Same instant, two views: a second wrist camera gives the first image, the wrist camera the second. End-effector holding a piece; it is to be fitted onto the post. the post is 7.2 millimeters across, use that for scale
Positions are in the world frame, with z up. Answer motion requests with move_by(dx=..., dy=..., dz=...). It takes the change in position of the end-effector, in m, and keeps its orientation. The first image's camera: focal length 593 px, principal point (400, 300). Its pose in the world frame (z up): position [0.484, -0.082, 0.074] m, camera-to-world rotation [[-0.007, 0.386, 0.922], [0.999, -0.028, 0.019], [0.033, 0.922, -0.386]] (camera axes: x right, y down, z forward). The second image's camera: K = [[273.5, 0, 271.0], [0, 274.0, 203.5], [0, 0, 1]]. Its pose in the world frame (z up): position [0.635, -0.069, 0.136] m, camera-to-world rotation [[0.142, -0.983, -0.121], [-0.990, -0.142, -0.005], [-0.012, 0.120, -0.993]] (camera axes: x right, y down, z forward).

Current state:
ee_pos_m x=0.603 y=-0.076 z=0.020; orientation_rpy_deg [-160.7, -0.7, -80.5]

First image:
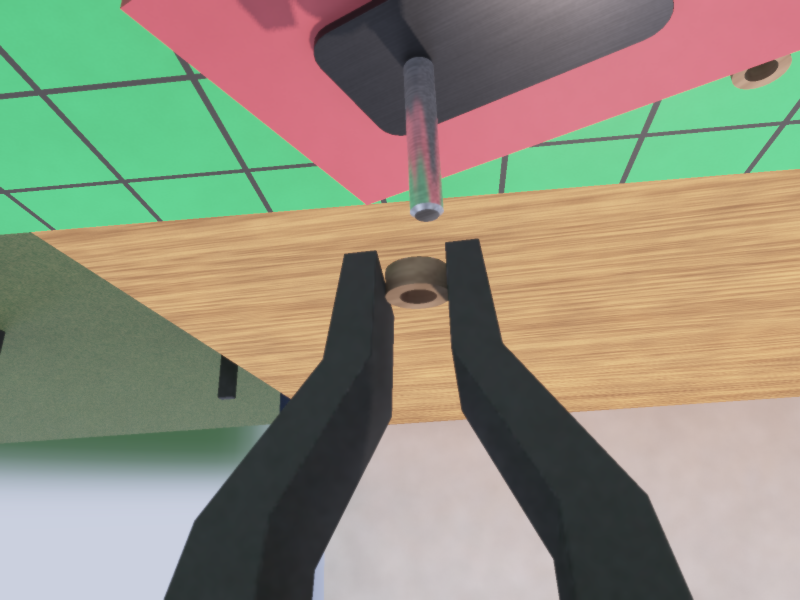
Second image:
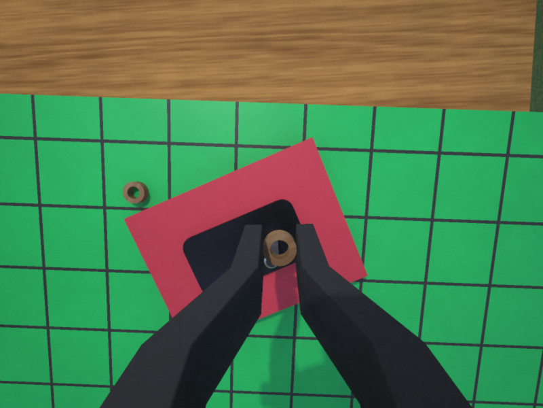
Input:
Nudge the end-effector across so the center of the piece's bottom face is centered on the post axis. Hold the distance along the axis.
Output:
move_by(dx=-0.010, dy=0.002, dz=0.000)

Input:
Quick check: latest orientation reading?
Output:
[-160.7, -0.7, -80.5]
